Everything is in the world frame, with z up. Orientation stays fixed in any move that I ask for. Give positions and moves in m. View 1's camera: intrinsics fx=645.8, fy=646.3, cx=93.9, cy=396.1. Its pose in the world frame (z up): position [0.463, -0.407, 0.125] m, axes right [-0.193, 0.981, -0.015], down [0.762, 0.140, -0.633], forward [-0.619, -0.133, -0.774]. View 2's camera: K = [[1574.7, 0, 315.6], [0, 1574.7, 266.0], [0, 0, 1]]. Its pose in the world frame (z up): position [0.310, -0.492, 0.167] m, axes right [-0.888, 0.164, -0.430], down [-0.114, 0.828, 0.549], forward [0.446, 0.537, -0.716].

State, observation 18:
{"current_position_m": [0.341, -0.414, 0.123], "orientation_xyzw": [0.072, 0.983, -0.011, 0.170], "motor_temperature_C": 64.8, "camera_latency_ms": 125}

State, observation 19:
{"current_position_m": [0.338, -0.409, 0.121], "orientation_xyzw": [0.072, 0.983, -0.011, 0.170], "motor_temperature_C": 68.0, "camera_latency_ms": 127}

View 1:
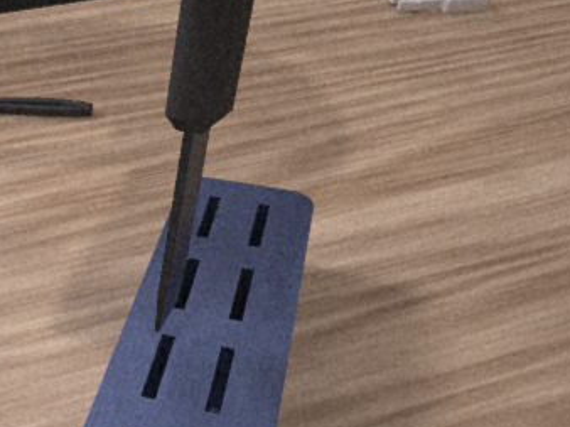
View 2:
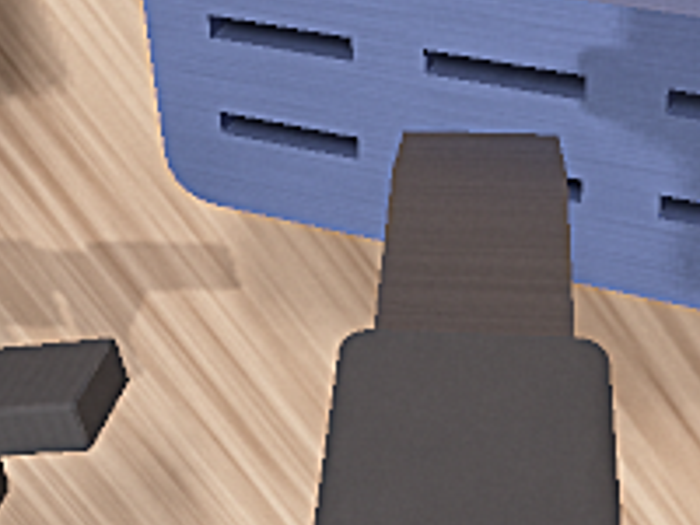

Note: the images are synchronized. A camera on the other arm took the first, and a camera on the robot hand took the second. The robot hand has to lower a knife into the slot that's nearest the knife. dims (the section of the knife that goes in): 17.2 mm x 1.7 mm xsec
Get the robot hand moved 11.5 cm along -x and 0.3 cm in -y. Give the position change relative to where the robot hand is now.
[-0.115, -0.003, 0.000]

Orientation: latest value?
[0.072, 0.983, -0.011, 0.170]

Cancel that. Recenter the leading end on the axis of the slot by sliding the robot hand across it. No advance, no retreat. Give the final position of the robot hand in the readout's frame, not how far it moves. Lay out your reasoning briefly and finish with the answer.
Now at [0.338, -0.409, 0.121]
Move by [0.002, 0.000, 0.000]
x: 0.338 + 0.002 = 0.340
y: -0.409 + 0.000 = -0.409
z: 0.121 + 0.000 = 0.121
So: [0.340, -0.409, 0.121]
